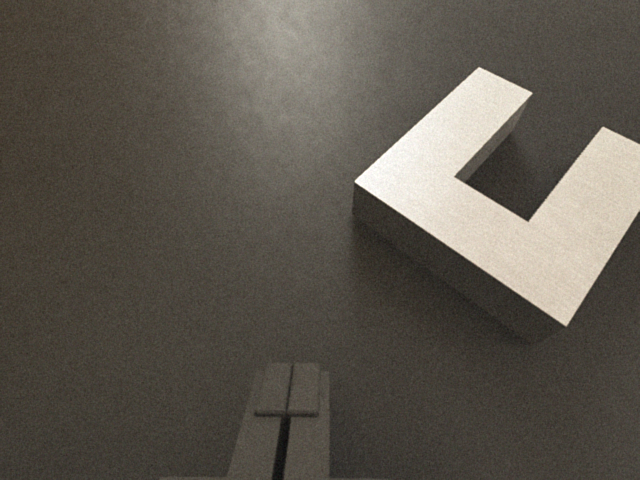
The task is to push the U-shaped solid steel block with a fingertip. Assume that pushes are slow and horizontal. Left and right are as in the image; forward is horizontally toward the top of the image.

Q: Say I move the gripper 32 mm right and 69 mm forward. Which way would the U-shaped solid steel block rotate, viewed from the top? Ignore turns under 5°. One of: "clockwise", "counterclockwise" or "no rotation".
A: clockwise
